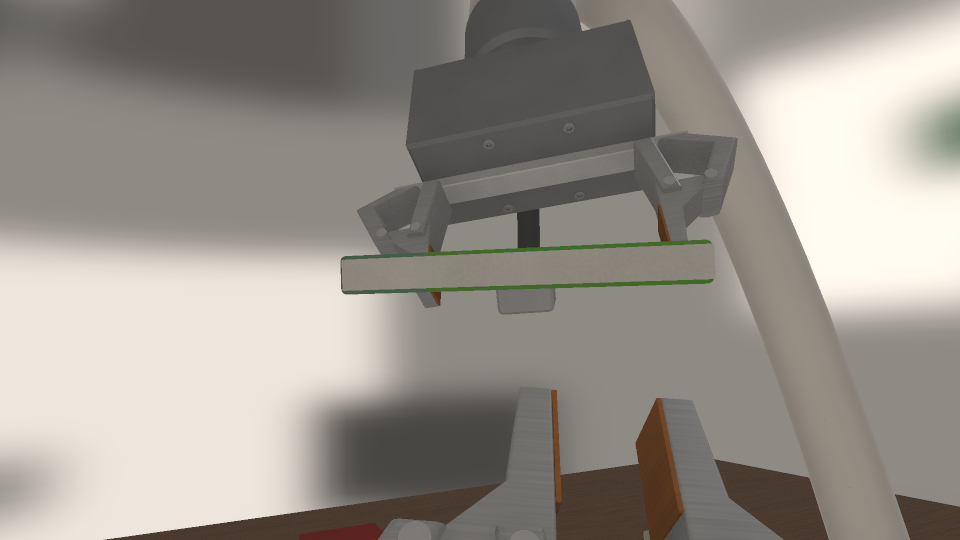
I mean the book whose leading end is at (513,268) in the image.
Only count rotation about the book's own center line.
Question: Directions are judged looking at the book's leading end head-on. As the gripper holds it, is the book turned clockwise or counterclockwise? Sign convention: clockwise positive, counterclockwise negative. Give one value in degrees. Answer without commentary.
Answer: 7
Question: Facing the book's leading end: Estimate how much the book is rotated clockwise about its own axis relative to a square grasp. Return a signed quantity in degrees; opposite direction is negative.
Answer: 7
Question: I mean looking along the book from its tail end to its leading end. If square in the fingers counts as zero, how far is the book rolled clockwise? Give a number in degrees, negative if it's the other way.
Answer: -7
